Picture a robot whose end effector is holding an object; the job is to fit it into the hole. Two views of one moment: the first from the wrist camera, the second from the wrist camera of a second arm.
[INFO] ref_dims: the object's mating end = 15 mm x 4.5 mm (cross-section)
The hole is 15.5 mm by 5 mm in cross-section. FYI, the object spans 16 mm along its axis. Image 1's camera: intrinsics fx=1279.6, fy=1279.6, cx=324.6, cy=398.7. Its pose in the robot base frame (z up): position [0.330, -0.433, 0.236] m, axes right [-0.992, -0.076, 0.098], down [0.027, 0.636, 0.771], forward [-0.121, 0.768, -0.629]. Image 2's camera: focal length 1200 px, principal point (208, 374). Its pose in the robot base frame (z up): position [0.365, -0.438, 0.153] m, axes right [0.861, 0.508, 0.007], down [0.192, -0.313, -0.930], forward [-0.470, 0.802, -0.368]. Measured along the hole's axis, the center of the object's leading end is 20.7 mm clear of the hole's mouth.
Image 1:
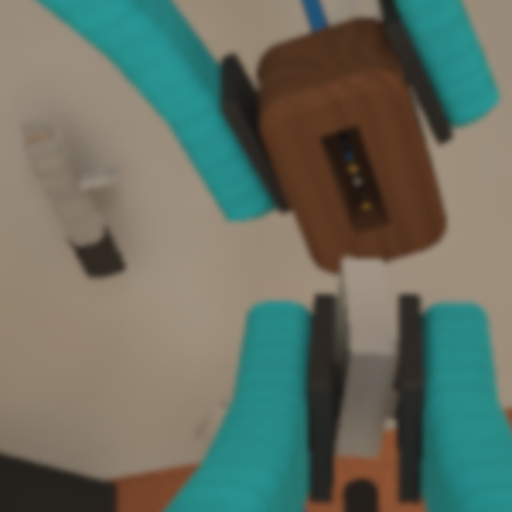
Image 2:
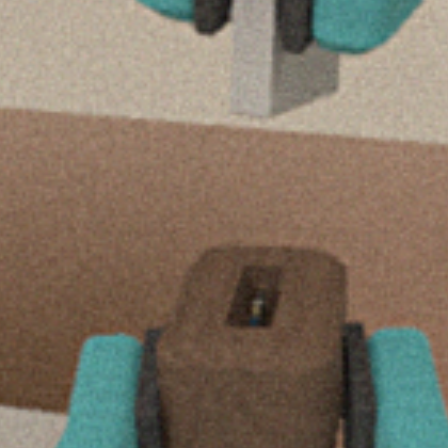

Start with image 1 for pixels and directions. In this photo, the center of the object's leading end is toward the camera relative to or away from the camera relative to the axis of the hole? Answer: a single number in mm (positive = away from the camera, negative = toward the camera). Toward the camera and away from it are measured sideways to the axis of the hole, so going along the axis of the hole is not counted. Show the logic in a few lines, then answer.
Image 1: leading end at (354, 305), hole at (356, 181)
Image 2: leading end at (286, 103), hole at (256, 294)
Let g be the gap along the axis, d the offset away from image 1's camera, and s the offset to the right in image 1
s ≈ -2.6 mm
In image 1 it looks 14.0 mm out along the axis: 0.54 g + 0.84 d + 0.01 s = 14.0
In image 2 it looks 19.7 mm out along the axis: 0.9 g + 0.42 d + 0.13 s = 19.7
Solving: g = 20.7 mm, d = 3.4 mm
So: 3.4

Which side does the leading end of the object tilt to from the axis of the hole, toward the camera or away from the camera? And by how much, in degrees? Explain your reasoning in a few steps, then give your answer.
If it were straight, the object would be seen about 38° from end-on
It's seen about 44° from end-on
Its back end leans 44 - 38 = 6° away from the camera, so its leading end points toward the camera
So: Toward, 6°

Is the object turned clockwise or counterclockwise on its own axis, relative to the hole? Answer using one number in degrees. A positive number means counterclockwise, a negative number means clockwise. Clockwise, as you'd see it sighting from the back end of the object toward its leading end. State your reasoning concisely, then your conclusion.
Across its leading end, its midline runs from (335, 305) to (373, 306)
Matched to the hole, that would run from (336, 310) to (373, 300)
So it's rolled about 23° clockwise
So: -23

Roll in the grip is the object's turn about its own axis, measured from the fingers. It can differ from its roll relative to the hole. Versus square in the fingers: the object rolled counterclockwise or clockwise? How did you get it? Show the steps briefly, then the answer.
Across its leading end, its midline runs from (335, 305) to (373, 306)
Square in the fingers, that would run from (335, 306) to (373, 304)
So it's rolled about 7° clockwise
So: Clockwise
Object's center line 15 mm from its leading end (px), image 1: (364, 400)
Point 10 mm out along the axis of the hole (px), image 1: (364, 226)
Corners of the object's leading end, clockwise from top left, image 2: (230, 113), (301, 88), (338, 93), (269, 120)
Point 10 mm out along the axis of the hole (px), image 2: (255, 210)
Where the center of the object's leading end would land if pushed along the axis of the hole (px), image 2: (287, 284)
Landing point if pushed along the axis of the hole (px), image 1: (340, 206)

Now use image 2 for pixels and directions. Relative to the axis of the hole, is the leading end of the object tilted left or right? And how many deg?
Left, 3°

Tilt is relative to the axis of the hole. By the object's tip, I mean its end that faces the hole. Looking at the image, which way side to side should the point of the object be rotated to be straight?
Right

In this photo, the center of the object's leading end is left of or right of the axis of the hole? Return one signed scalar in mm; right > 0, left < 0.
3.4

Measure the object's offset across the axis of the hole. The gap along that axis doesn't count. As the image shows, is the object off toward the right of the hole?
Yes
